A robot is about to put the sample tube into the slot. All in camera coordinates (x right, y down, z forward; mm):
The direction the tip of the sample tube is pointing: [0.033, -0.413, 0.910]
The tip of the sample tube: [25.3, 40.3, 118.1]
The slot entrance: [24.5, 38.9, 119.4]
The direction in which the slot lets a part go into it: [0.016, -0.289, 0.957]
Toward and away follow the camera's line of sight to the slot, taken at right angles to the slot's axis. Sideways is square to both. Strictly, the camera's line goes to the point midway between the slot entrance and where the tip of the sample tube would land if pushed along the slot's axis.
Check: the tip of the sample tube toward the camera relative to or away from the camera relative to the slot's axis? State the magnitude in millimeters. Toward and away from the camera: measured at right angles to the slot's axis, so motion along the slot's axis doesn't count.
Away, 1.1 mm
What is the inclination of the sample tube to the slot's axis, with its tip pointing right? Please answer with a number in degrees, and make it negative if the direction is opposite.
3
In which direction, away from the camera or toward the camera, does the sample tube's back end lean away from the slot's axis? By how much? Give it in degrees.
Away, 7°
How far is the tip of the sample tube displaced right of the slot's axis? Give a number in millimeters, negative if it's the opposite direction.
0.5
